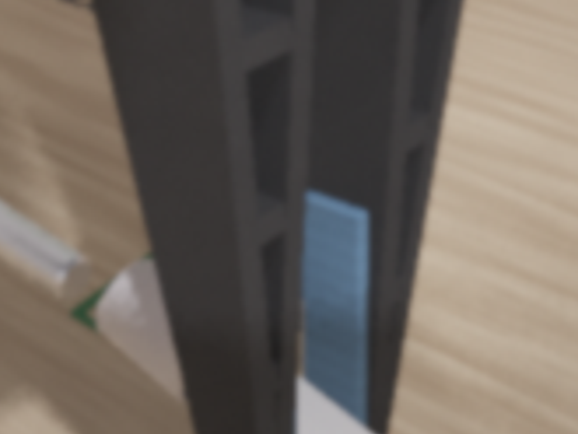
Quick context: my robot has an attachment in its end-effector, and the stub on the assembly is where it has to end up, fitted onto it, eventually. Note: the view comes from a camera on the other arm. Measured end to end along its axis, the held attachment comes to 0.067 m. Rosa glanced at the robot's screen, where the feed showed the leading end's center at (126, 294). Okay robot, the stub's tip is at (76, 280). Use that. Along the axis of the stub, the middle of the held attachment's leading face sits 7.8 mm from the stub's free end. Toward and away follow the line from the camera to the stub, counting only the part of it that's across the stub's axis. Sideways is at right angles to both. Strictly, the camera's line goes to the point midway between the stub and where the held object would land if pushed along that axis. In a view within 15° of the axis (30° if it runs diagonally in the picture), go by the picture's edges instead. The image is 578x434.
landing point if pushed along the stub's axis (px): (87, 268)
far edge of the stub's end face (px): (85, 286)
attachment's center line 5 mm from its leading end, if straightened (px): (153, 311)
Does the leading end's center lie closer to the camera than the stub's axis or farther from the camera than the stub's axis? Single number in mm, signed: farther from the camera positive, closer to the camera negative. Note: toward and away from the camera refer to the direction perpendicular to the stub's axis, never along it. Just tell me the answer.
0.8
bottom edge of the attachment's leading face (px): (98, 329)
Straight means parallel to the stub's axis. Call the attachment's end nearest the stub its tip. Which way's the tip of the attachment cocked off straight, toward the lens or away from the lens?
Toward
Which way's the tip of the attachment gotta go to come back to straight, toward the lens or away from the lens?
Away
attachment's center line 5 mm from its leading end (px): (152, 315)
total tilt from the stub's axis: 9°
